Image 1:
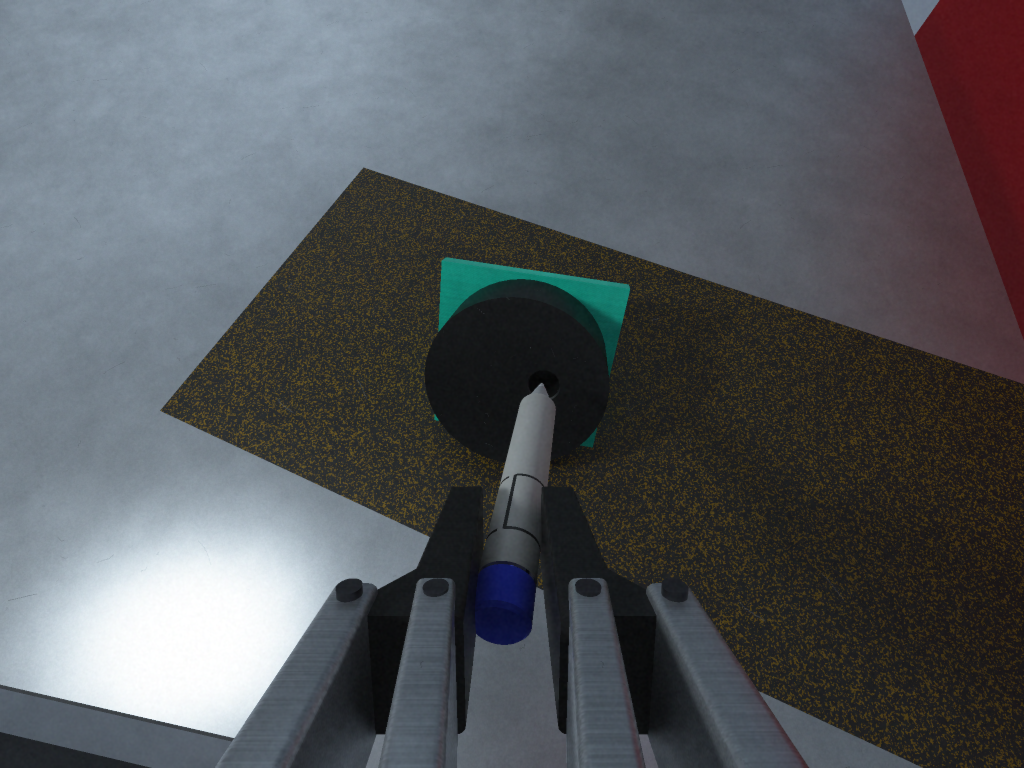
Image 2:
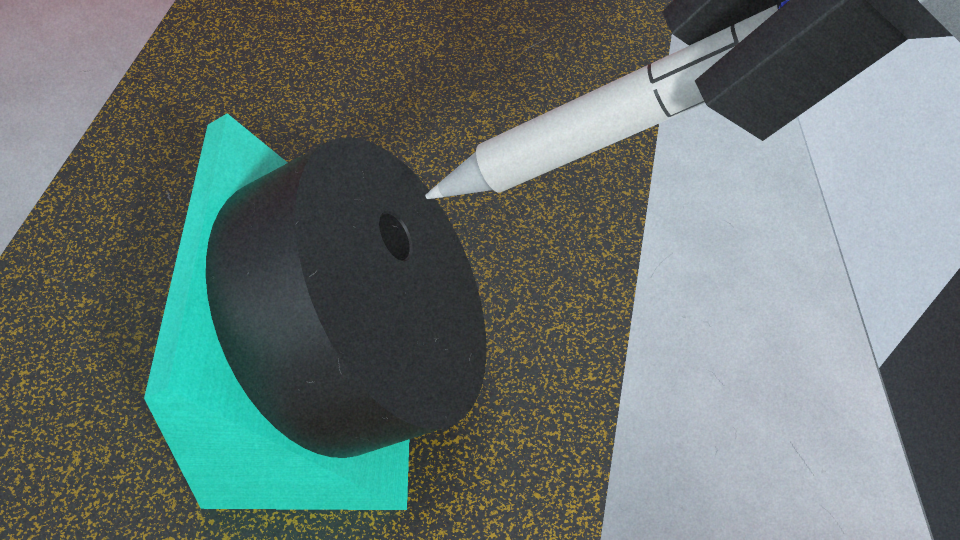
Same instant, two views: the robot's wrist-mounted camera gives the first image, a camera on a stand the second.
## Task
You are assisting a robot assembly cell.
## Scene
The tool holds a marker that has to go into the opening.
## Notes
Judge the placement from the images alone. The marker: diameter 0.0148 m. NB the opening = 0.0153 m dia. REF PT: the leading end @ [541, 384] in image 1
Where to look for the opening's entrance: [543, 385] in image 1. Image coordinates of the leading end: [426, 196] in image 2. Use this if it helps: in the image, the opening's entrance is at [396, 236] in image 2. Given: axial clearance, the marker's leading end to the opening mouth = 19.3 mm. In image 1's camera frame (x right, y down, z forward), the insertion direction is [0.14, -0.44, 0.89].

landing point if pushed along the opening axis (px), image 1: [545, 366]
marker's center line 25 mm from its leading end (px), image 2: [500, 163]
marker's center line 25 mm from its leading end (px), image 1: [536, 413]
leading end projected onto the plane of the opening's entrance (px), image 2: [375, 220]

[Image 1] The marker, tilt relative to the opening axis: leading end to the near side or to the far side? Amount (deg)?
1 degree to the near side

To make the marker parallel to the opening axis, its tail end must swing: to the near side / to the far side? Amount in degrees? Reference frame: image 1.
1 degree to the near side

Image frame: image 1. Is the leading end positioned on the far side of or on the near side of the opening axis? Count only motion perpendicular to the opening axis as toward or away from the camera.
near side

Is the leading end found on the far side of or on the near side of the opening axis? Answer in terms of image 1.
near side
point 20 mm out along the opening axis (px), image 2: [449, 212]

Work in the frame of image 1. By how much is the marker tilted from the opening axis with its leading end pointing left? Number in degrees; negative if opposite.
0
